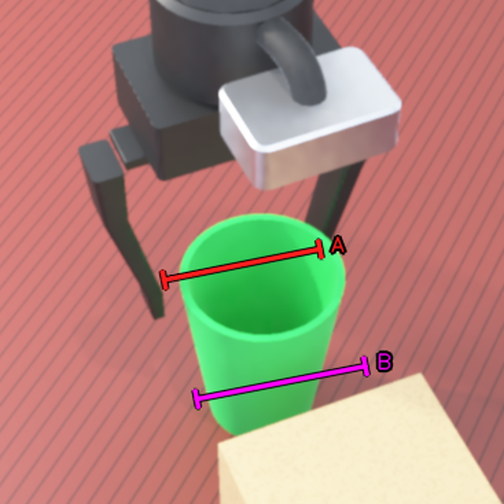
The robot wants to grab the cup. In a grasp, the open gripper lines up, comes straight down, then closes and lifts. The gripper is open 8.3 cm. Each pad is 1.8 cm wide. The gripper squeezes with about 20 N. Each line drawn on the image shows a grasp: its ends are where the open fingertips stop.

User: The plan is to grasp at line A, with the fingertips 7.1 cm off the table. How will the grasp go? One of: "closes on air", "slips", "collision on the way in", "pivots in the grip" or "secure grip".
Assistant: slips
